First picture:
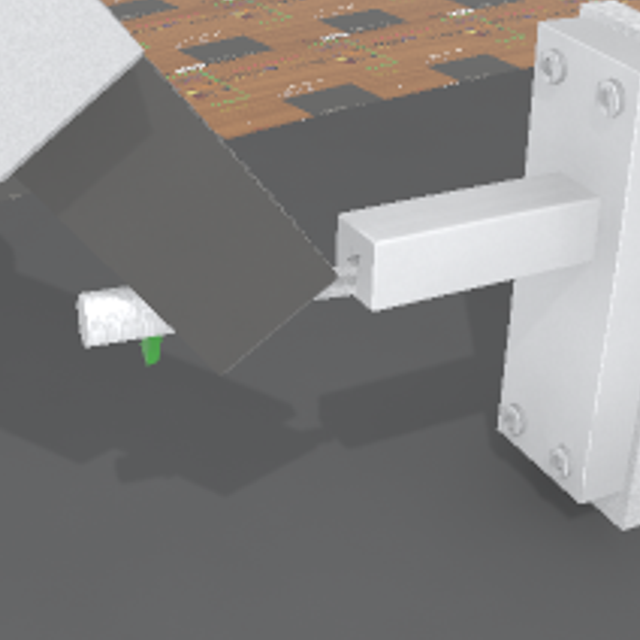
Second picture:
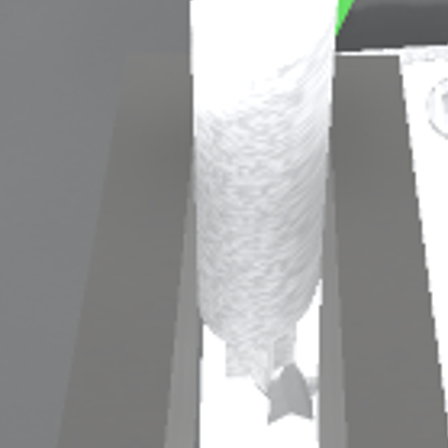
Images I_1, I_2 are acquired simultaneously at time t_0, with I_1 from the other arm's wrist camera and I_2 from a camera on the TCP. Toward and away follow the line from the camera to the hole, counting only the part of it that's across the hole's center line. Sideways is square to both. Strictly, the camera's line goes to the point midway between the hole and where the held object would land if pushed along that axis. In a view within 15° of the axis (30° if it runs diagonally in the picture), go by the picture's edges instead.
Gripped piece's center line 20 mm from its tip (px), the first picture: [217, 299]

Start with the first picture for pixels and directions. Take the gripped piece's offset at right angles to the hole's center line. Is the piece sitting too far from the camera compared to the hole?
No

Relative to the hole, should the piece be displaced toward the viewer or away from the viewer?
Away from the viewer

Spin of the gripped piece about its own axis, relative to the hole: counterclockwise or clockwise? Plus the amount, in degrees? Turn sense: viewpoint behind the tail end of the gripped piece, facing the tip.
Clockwise, 23°

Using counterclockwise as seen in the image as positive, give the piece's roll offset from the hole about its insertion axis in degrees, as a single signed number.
-23
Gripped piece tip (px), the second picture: [258, 360]
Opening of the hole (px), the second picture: [290, 392]
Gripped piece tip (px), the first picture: [352, 279]
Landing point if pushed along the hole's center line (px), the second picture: [261, 370]
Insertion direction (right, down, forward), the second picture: [0.03, 0.60, 0.80]
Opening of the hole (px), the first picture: [354, 262]

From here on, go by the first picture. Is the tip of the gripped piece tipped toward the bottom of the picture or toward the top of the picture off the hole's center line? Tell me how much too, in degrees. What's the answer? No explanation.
Down, 5°

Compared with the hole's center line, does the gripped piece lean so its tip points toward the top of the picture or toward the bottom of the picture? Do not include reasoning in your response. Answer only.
Down

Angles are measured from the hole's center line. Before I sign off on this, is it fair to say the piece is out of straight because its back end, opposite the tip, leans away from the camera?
Yes
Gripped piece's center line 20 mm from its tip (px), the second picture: [261, 197]
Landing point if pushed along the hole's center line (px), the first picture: [360, 278]
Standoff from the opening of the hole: 1.3 mm

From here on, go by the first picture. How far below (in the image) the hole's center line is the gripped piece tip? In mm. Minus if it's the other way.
2.3

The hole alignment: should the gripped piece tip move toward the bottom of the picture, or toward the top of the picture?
Up
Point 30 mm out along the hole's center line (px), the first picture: [162, 307]
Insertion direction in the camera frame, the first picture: [0.91, -0.29, 0.29]

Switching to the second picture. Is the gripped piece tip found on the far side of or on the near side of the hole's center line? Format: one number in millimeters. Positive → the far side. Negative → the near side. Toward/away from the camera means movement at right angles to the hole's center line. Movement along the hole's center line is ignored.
2.1

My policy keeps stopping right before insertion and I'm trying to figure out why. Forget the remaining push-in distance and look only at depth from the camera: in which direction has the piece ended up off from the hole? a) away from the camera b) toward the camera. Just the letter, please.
a
